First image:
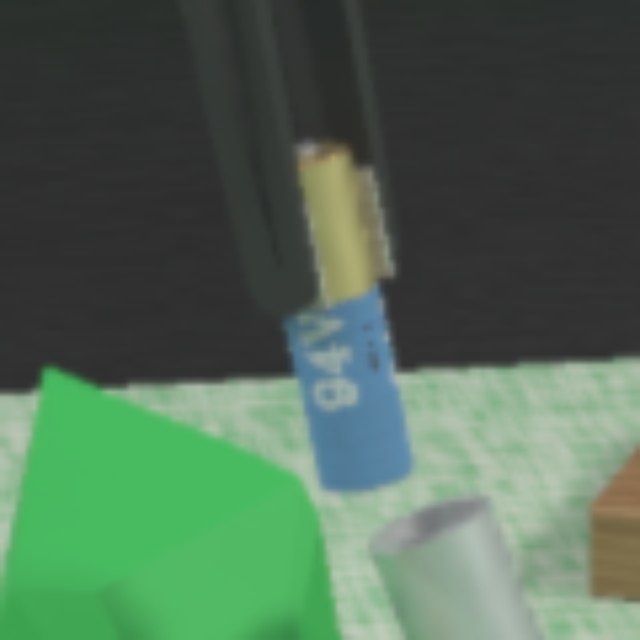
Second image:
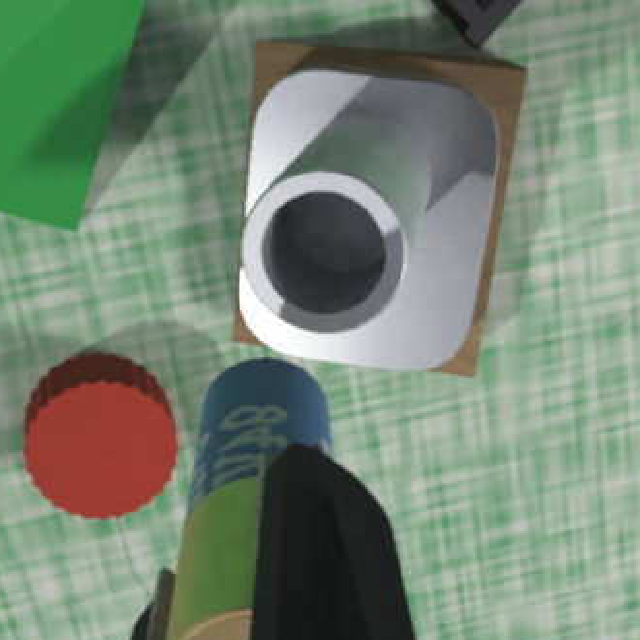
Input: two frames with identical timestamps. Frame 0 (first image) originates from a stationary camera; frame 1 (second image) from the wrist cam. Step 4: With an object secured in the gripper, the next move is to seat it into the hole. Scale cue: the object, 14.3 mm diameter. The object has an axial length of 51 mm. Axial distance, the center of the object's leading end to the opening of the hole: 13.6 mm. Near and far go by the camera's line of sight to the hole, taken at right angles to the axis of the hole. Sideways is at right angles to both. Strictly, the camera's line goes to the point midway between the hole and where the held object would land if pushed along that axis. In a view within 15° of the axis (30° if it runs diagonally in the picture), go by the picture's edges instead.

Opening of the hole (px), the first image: [428, 521]
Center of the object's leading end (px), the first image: [367, 478]
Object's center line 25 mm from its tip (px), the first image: [334, 318]
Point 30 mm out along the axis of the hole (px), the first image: [357, 342]
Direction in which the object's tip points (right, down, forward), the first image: [0.17, 0.94, 0.28]
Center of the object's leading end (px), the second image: [265, 414]
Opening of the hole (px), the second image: [322, 253]
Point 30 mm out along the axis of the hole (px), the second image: [277, 332]
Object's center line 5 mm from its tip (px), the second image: [264, 433]
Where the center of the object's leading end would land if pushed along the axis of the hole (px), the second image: [286, 374]
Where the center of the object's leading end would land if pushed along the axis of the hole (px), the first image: [400, 560]
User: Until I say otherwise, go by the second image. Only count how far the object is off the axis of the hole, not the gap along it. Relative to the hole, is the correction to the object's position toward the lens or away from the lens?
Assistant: Toward the lens
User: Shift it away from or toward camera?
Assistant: Toward
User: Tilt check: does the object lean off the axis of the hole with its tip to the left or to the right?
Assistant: Left
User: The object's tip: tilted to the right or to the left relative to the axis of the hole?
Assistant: Left
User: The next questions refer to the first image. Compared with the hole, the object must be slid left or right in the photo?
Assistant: Right
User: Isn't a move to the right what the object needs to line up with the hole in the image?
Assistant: Yes
